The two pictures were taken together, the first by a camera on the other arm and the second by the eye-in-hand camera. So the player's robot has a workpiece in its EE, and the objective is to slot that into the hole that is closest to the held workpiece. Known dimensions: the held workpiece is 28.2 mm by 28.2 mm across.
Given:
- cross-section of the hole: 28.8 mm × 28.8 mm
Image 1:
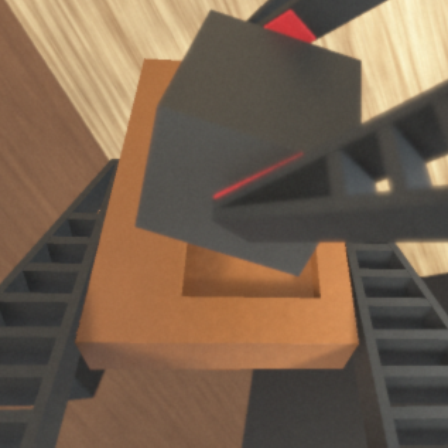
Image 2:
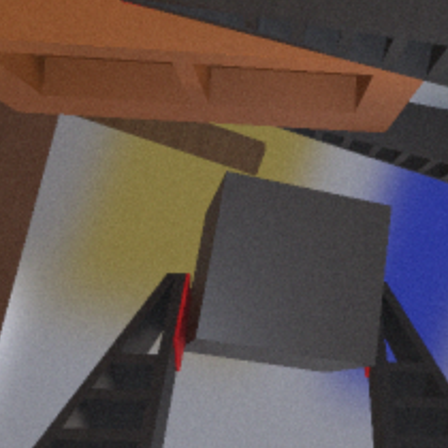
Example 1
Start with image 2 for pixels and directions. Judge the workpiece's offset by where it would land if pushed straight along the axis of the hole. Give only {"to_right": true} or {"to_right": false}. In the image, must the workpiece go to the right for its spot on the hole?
{"to_right": false}

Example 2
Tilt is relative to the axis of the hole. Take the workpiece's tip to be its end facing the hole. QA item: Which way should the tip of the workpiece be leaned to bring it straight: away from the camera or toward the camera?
The tip should be leaned 11° toward the camera.

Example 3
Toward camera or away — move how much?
4.2 mm toward the camera.

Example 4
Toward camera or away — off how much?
4.2 mm away from the camera.

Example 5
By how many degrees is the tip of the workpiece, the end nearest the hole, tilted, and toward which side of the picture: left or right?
6° to the right
